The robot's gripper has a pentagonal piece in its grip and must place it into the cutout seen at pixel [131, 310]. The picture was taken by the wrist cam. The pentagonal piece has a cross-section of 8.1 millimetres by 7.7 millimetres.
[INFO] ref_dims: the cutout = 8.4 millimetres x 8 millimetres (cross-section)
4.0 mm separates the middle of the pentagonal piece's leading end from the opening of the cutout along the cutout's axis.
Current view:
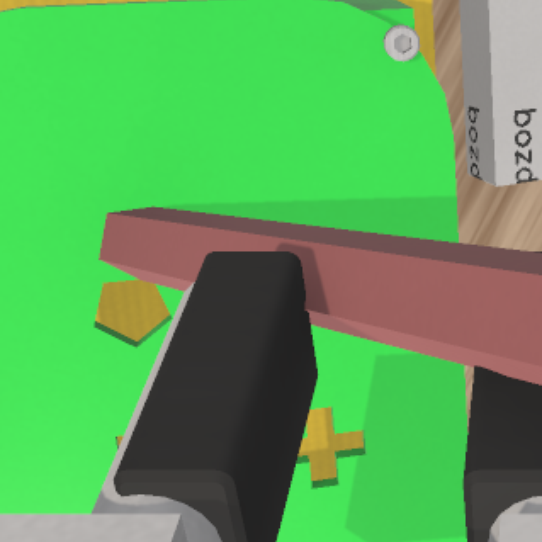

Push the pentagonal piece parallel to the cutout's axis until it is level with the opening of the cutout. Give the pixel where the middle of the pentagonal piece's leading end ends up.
(135, 232)

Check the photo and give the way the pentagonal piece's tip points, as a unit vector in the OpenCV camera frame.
[-0.60, -0.09, 0.80]

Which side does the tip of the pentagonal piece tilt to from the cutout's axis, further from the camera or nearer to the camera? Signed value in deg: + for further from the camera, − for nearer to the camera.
12.8

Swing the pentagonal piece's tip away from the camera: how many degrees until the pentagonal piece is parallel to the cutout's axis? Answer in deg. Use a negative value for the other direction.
-12.8

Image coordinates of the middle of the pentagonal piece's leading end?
(134, 241)

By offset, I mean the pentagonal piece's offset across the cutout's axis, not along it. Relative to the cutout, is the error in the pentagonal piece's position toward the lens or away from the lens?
Toward the lens

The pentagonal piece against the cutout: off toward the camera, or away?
toward the camera

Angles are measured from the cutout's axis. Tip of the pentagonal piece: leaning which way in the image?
Left

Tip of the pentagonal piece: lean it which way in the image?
Right

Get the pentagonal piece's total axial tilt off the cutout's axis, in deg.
22.1°
